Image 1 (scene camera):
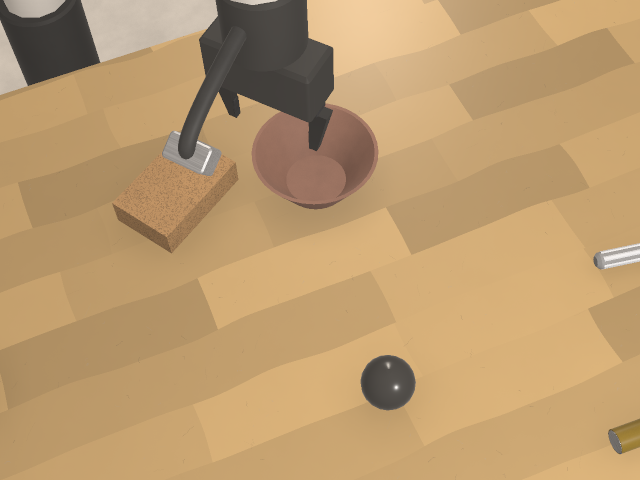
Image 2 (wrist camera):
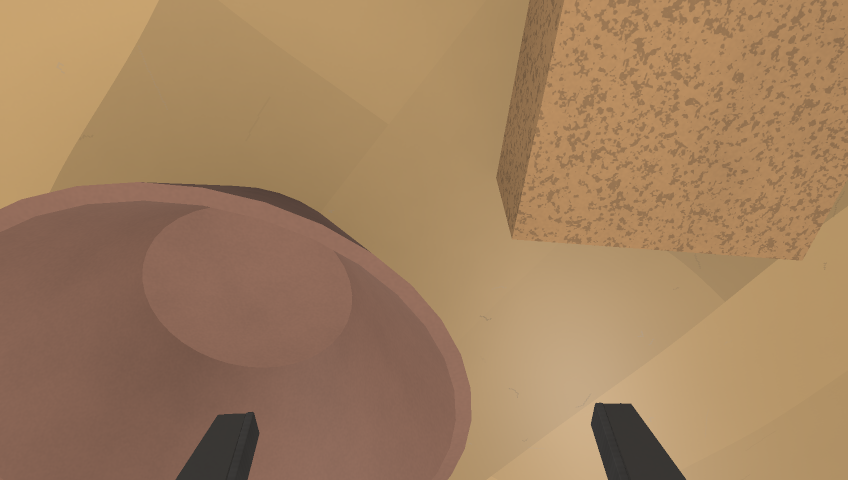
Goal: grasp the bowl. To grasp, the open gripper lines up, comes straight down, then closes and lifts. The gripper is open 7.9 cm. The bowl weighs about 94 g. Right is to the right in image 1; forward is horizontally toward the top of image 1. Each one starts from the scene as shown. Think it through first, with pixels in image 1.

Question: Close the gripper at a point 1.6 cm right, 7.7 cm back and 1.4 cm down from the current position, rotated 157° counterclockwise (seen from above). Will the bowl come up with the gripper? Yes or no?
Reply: Open fingertips: [264, 178] and [316, 233]
Their height above the table: 2.8 cm
Way in: a finger hits the bowl at [257, 165].
Answer: No

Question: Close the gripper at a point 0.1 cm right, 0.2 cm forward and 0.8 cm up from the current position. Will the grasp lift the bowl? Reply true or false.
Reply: Open fingertips: [238, 108] and [311, 138]
Their height above the table: 5.0 cm
Way in: clear.
Between the pads: nothing. They close 0.2 cm short of it.
Answer: false
